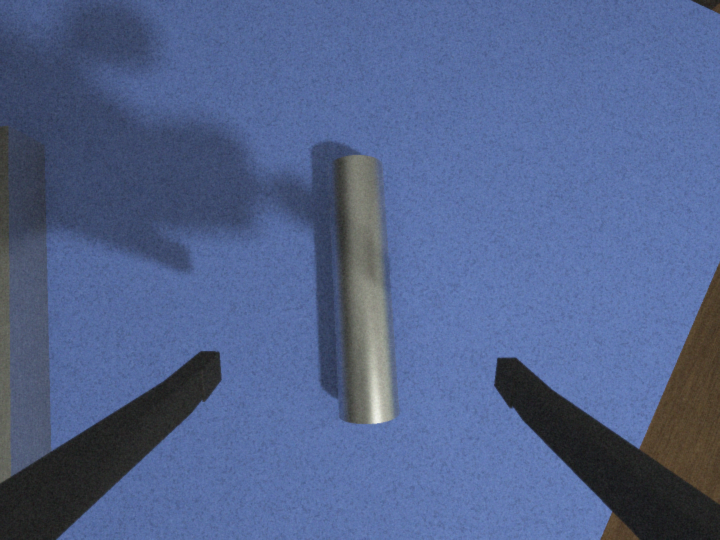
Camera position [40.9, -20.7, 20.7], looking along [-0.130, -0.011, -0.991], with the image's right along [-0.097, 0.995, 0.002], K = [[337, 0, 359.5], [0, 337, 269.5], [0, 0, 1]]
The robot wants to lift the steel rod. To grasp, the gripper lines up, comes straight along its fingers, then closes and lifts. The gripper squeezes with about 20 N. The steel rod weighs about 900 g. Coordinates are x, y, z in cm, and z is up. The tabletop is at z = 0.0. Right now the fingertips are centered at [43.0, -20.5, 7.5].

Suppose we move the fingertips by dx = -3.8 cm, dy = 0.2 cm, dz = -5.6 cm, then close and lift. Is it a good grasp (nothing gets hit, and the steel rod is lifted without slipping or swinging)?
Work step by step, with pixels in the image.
Open fingertips: [275, 281] and [462, 285]
Their height above the table: 1.9 cm
Way in: clear.
The fingers overlap it by 1.6 cm from their tips.
Width at the pads: 3.2 cm
Once gripped, the pads press on it about 10° from head-on.
Weight: about 900 g
Center of mass: [361, 285]
The pads can hold that.
Answer: Yes.

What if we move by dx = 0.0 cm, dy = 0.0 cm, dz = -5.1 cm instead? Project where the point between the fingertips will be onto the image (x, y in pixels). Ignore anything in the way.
[358, 353]

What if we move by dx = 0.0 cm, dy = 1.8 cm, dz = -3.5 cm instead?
[395, 360]
